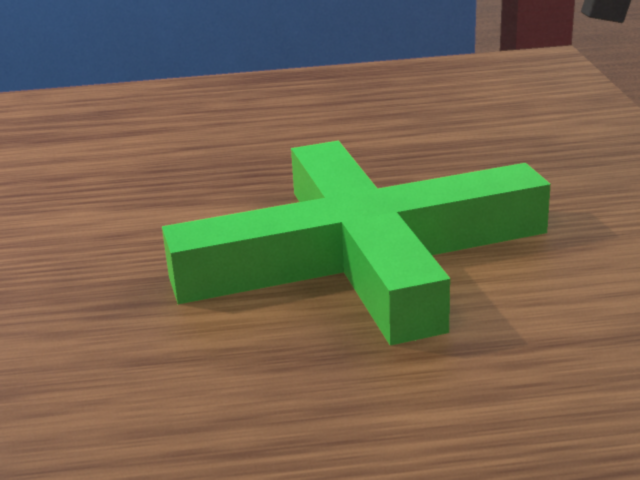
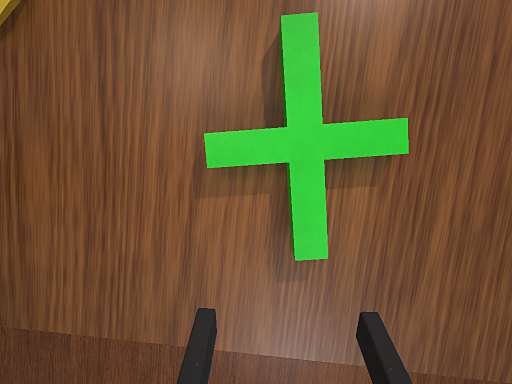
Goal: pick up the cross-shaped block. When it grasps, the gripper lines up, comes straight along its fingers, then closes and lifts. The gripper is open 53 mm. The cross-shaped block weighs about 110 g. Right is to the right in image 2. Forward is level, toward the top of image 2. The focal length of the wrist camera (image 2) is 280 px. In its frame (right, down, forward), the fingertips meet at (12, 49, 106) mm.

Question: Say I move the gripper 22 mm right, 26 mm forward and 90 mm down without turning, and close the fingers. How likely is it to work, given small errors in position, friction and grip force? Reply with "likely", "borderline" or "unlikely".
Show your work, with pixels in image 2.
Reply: Open fingertips: (269, 208) and (347, 209)
Their height above the table: 11 mm
Way in: clear.
The fingers overlap it by 13 mm from their tips.
Width at the pads: 22 mm
Once gripped, the pads press on it about 5° from head-on.
Weight: about 110 g
Center of mass: (303, 144)
The pads can hold that.
Answer: likely
